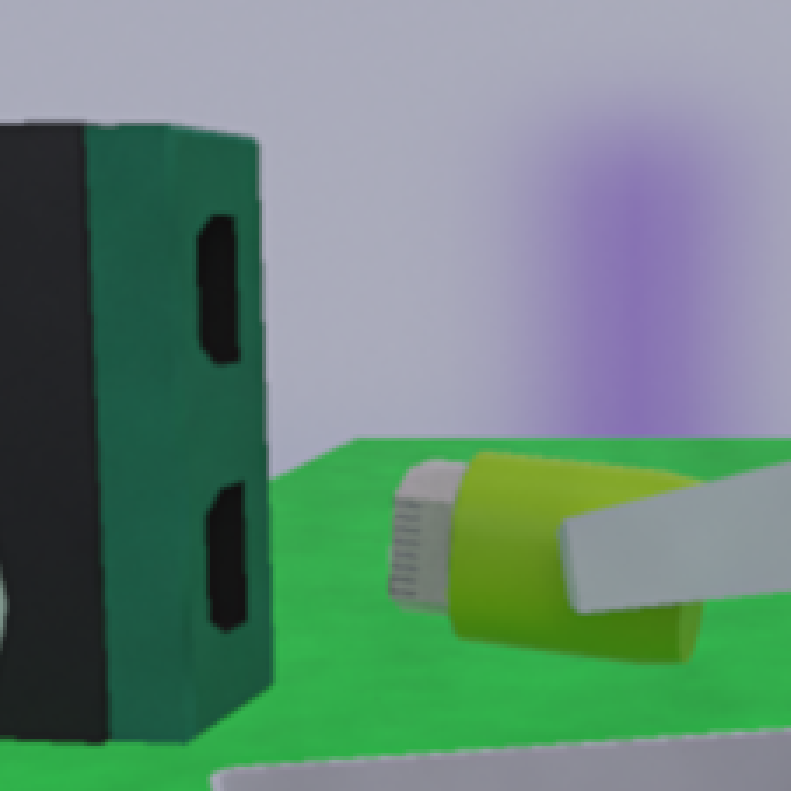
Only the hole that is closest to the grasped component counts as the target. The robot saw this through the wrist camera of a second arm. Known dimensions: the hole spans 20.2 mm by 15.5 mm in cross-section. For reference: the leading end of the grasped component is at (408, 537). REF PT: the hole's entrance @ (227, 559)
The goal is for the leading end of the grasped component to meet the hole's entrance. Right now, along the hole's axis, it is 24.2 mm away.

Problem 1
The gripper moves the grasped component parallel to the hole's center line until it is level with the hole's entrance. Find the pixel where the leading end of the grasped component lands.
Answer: (241, 533)

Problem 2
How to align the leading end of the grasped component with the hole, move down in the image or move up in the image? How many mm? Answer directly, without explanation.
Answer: Down, 4 mm

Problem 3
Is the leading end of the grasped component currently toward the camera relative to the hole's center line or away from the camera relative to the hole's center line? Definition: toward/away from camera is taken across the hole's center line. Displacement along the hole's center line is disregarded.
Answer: Away

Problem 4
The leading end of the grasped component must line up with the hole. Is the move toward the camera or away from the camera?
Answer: Toward

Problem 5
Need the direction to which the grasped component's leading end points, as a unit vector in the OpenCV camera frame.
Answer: [-0.96, -0.11, 0.26]

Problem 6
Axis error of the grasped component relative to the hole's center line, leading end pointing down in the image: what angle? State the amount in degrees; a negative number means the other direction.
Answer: -5

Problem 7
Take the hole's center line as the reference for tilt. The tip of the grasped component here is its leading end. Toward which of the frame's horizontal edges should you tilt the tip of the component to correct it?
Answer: Toward the bottom edge

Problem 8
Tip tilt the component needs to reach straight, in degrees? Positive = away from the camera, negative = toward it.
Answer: -3°

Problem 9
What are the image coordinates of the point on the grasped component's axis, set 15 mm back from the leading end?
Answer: (513, 550)

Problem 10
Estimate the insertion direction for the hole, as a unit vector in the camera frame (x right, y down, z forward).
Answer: [-0.98, -0.02, 0.22]
